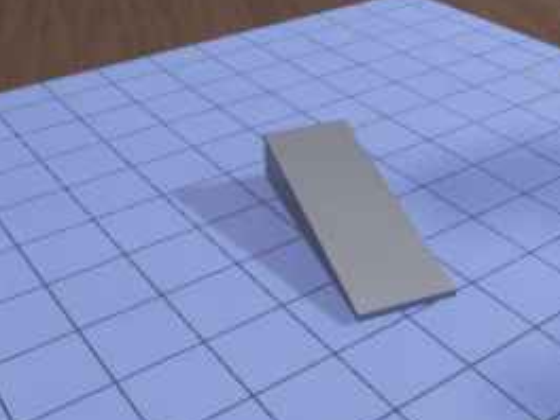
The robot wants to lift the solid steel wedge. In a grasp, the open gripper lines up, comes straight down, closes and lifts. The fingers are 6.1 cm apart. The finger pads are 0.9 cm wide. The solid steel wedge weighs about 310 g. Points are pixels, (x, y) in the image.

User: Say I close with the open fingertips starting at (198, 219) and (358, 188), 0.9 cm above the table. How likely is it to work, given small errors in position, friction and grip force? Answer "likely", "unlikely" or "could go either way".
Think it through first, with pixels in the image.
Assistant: Way in: a finger hits the solid steel wedge at (355, 170).
Answer: unlikely
